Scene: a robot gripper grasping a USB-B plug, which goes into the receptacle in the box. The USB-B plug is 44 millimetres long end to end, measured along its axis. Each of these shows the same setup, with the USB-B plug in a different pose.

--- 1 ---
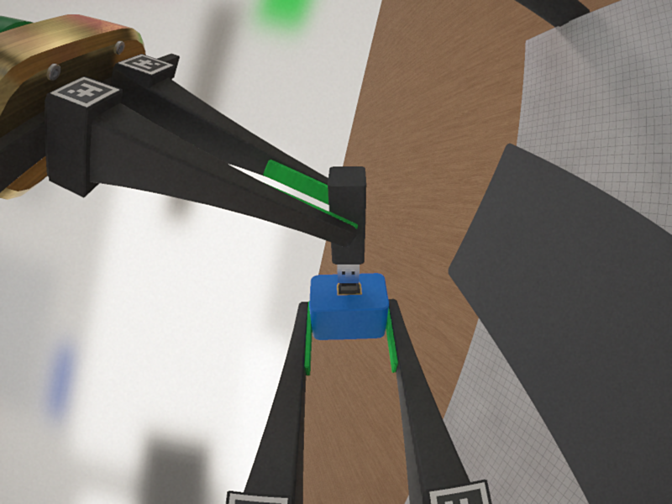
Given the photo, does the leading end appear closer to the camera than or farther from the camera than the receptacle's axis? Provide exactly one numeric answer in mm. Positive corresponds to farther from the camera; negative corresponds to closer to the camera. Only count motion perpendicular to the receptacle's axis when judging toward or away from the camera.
+1.3
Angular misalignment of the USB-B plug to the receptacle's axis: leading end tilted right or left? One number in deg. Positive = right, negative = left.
0
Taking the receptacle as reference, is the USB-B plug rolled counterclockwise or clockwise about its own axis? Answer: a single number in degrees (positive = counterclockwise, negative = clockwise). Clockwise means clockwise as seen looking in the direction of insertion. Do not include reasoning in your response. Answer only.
-3
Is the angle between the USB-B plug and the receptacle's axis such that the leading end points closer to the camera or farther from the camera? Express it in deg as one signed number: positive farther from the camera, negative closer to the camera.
+2
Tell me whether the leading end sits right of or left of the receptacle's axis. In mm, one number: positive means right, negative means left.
-0.2
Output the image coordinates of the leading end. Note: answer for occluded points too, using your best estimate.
[348, 276]

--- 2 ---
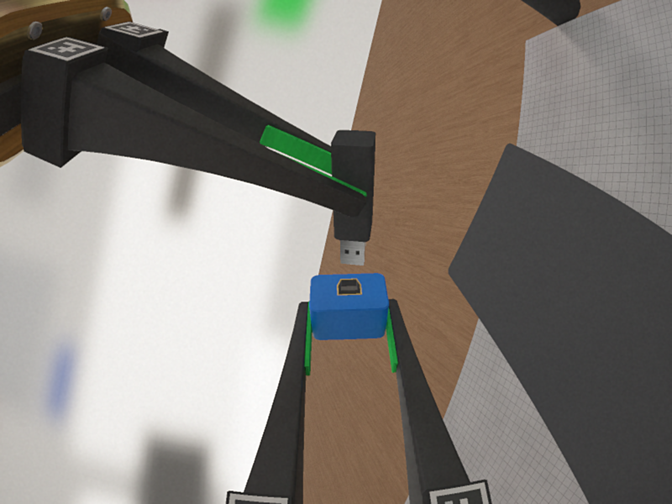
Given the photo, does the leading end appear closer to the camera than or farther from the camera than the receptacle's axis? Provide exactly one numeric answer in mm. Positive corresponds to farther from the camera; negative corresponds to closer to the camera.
-3.2
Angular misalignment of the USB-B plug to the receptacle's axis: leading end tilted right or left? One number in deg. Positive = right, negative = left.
0
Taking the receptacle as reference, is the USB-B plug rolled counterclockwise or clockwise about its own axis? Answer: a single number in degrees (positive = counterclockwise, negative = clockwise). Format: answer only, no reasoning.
-11
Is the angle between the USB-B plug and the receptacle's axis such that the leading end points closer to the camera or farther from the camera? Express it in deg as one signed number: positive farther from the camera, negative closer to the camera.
0
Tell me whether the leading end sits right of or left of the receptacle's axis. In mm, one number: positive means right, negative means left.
+1.6
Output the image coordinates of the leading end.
[353, 258]

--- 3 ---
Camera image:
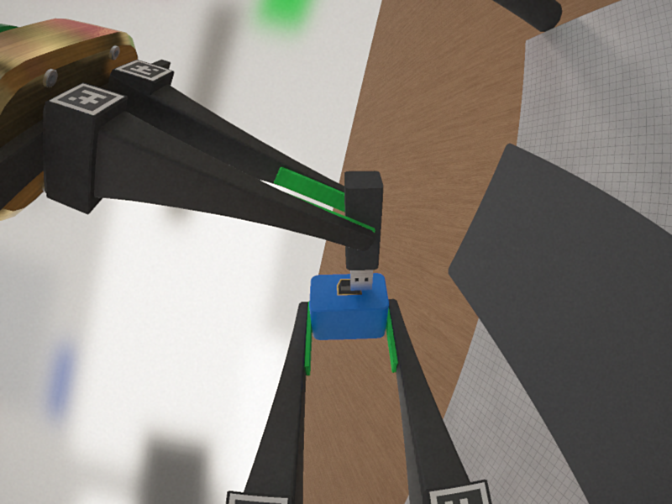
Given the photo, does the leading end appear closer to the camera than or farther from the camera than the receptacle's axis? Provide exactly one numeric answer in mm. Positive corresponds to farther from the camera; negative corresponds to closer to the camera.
-1.1
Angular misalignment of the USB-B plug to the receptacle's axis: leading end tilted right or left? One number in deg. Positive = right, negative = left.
0
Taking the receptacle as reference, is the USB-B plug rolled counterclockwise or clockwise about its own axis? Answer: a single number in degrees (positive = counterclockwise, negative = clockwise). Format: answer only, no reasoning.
0
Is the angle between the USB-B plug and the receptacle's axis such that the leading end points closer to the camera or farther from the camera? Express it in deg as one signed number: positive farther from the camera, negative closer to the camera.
-2
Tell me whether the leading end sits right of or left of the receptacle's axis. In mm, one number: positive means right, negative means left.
+4.4
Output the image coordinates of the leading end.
[360, 283]

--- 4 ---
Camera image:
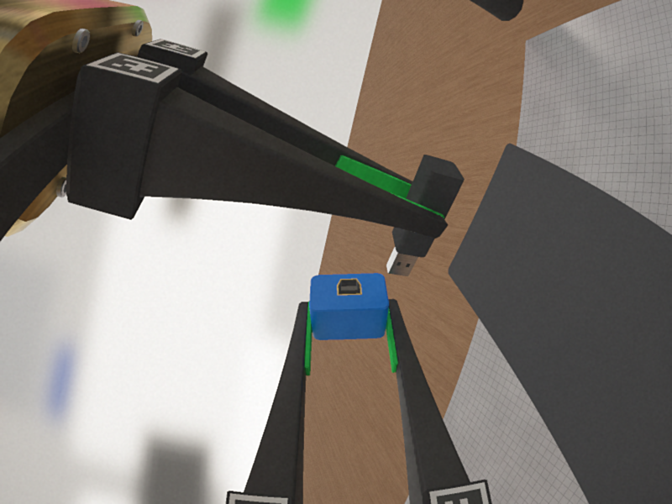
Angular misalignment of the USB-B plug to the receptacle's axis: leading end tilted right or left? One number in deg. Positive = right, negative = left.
-15
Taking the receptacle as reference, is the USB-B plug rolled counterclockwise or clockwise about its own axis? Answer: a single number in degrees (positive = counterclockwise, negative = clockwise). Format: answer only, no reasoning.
0
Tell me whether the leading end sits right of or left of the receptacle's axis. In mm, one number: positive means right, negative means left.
+17.7
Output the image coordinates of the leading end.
[396, 268]

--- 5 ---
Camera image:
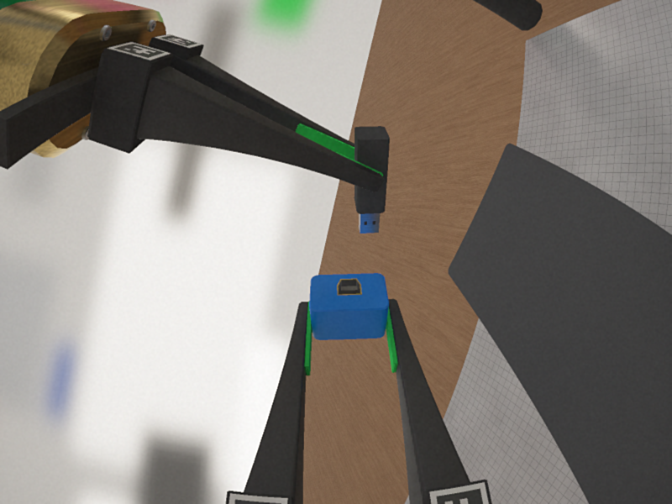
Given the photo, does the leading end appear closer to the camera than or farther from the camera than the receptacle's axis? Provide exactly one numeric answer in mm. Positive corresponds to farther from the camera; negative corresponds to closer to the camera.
+25.8
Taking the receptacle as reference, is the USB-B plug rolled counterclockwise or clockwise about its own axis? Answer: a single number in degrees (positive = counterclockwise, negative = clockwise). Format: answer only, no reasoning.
+2
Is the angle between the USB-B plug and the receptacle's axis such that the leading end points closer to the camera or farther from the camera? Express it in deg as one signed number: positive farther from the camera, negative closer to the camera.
+3
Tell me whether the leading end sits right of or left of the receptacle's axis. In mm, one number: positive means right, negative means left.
+7.2
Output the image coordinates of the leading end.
[368, 228]

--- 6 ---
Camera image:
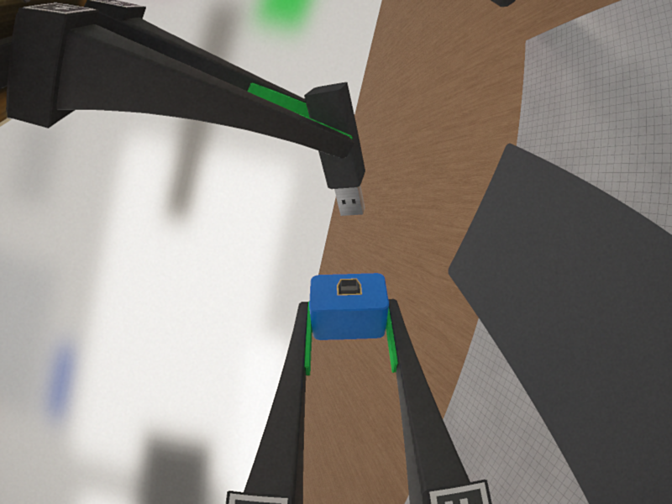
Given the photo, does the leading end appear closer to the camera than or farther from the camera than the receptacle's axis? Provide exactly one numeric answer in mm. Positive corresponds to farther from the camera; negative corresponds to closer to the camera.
+9.1
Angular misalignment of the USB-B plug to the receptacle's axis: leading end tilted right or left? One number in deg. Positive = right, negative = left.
+11
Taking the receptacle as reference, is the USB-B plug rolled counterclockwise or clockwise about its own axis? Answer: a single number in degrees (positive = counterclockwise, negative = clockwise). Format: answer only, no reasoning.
-14
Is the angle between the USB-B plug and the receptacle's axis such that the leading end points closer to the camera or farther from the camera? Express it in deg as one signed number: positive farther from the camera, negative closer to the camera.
-2
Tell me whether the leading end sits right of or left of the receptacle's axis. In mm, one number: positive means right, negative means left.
+1.6
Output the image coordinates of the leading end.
[353, 210]

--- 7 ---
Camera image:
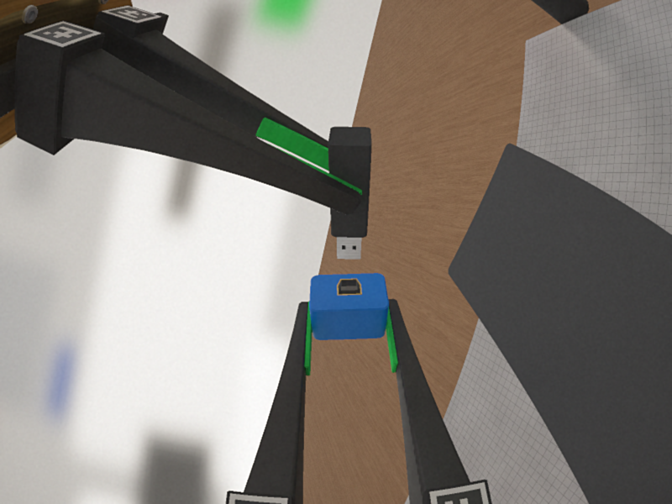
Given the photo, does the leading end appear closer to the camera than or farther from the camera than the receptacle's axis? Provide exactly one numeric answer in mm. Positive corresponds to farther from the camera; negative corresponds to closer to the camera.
-1.7
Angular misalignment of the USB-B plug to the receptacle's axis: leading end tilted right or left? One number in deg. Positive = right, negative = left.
-1
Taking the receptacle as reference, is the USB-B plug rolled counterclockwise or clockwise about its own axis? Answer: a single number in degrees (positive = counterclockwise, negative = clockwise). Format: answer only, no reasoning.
-4
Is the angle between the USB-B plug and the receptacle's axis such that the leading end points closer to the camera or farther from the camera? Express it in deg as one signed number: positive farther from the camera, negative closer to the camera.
+4
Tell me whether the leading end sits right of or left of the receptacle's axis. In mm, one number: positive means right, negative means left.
0.0
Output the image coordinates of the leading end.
[349, 252]

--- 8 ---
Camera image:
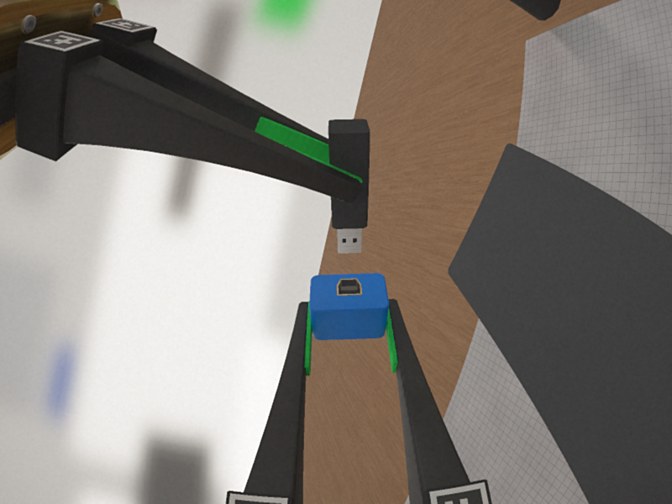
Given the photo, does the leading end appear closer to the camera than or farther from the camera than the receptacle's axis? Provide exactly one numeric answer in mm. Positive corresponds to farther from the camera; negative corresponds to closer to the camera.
0.0
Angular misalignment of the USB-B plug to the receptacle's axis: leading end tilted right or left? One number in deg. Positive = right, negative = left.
0
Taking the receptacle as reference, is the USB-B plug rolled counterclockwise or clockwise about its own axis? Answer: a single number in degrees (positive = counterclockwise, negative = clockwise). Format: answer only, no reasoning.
0
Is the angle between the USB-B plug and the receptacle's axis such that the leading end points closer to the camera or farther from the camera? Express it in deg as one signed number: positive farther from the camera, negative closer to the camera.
0
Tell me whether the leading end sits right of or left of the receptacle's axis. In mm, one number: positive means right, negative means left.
0.0
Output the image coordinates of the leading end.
[349, 246]
